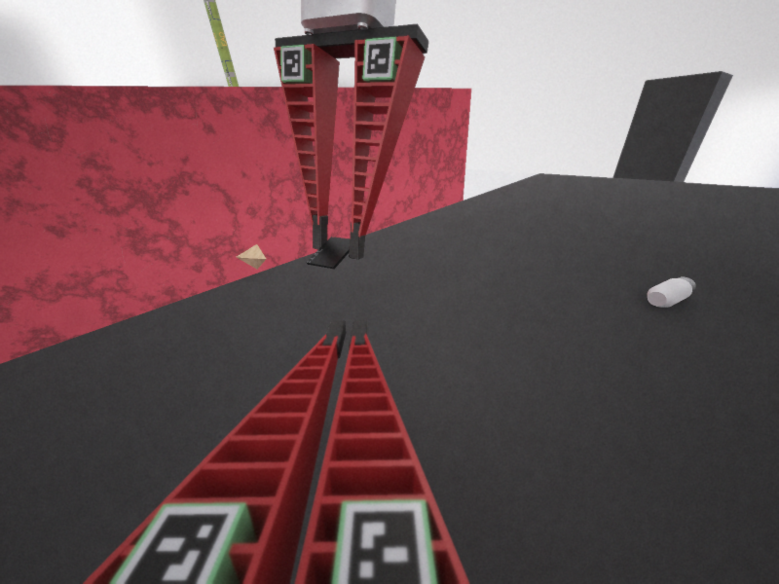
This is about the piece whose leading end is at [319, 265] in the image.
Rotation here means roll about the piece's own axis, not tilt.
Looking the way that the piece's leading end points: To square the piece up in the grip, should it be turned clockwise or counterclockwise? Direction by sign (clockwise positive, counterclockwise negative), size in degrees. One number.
-7
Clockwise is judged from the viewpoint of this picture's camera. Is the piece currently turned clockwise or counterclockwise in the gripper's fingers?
Counterclockwise
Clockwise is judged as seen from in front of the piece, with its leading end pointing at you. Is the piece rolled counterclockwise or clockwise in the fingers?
Counterclockwise
